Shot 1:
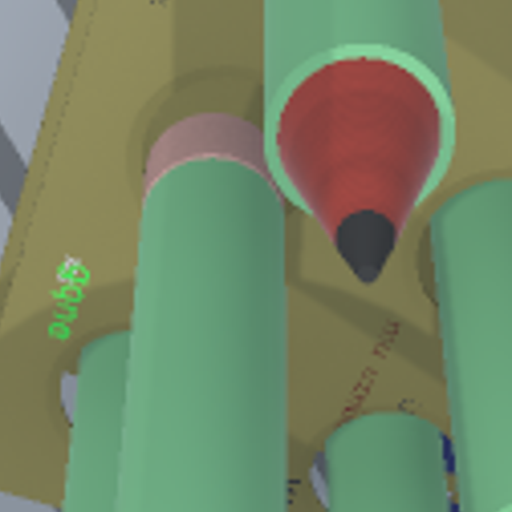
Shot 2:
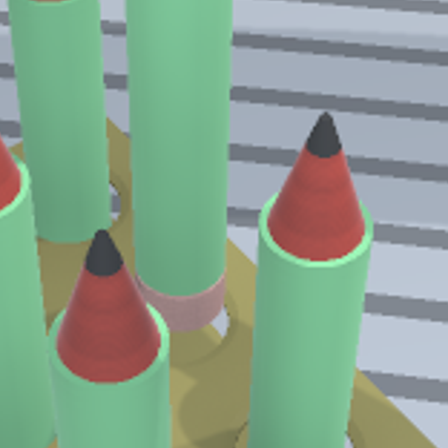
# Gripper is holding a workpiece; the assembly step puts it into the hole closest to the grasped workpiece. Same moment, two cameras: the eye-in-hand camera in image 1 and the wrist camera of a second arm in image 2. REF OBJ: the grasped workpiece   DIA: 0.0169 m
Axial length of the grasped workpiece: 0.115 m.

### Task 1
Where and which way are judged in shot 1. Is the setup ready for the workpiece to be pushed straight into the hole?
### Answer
Yes. It's lined up and straight, so push it straight in.
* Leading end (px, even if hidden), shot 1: [215, 175]
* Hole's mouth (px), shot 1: [227, 165]
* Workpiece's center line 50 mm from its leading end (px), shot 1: [205, 421]
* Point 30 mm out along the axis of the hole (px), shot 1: [224, 300]
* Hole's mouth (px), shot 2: [173, 316]
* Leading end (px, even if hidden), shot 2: [180, 300]
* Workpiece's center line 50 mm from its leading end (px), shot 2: [179, 109]
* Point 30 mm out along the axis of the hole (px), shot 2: [172, 210]
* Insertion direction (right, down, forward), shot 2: [0.03, 0.73, 0.68]
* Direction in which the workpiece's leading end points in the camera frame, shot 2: [0.03, 0.73, 0.68]
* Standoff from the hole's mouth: 0.004 m
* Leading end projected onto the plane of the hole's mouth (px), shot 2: [180, 312]
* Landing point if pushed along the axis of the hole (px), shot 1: [215, 159]
